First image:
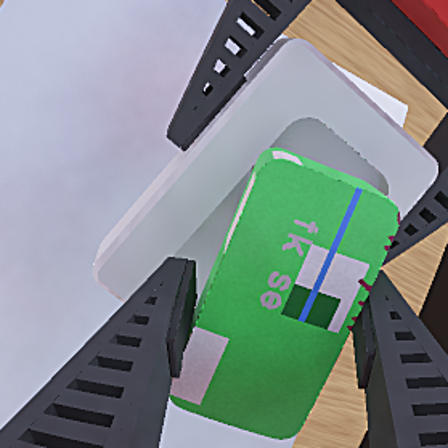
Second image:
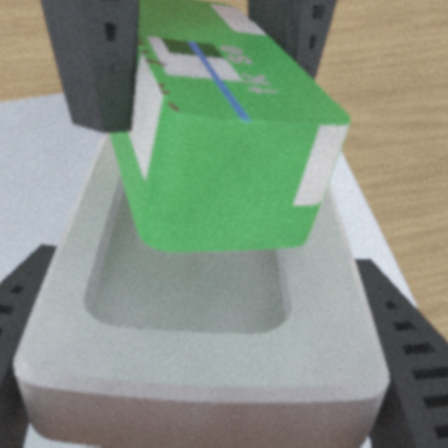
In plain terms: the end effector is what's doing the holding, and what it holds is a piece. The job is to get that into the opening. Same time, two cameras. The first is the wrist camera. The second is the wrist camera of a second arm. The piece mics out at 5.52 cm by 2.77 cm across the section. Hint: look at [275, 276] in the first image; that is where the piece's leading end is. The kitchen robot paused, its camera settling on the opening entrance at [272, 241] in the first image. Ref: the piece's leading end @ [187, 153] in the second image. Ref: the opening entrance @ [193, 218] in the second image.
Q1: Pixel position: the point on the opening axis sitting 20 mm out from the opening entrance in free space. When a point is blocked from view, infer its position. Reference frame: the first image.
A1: [288, 277]
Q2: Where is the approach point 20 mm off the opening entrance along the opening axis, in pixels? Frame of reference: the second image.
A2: [196, 123]
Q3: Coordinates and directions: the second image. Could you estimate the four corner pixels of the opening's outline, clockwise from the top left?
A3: [130, 141], [268, 148], [295, 334], [75, 322]
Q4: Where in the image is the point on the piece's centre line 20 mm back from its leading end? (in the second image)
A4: [210, 54]
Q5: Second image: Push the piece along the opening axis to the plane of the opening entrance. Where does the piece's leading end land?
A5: [185, 207]
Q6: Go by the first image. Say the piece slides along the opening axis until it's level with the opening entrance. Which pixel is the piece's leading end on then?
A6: [267, 255]
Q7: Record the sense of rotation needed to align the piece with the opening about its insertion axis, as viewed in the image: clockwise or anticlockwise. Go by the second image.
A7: clockwise
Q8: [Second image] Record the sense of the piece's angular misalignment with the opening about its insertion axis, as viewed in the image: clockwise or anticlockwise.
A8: anticlockwise
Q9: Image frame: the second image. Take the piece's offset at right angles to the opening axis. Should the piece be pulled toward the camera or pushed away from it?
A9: pulled
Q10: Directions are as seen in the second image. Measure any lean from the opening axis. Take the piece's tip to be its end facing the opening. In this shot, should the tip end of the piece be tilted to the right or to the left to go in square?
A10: It should be tilted to the right.
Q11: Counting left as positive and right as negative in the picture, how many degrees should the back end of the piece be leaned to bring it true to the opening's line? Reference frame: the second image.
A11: 10.3°
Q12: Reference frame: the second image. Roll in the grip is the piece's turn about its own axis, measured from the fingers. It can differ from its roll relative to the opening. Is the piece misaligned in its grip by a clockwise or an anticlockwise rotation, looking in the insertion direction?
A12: Clockwise
